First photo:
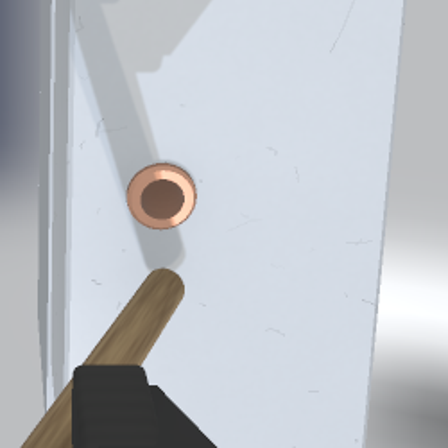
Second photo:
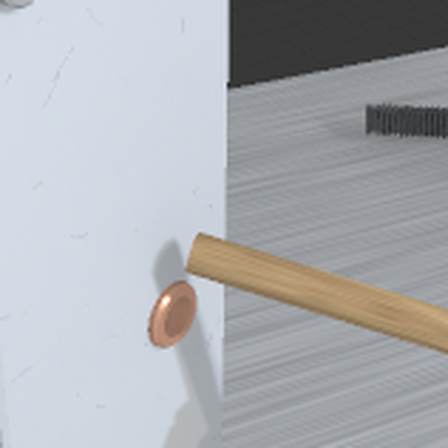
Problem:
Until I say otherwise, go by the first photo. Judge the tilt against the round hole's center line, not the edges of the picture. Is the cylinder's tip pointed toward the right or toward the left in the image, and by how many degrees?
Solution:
Toward the right, 16.4°
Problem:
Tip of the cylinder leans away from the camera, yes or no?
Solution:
Yes
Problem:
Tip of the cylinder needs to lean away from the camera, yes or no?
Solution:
No
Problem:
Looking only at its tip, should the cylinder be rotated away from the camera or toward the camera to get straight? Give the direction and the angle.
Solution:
Toward the camera, 14.8°
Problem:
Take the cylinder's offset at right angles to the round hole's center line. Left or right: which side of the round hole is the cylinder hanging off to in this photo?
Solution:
left
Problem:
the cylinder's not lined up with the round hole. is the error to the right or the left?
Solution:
to the left
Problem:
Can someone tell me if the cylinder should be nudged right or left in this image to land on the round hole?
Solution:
It should be nudged right.
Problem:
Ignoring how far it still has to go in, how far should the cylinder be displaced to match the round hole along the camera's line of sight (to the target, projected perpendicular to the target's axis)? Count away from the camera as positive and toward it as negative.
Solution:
-8.8 mm
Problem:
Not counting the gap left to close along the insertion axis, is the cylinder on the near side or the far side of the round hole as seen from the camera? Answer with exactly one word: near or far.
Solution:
far
